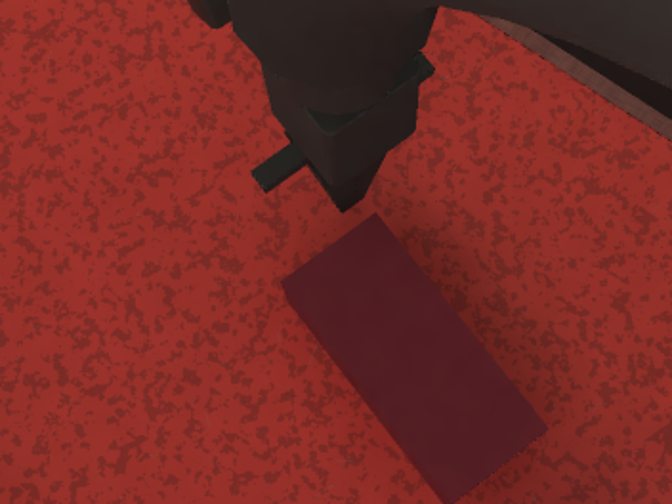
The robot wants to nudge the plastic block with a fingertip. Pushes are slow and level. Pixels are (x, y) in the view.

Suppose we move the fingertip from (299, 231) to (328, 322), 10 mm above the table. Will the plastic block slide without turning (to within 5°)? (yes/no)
no
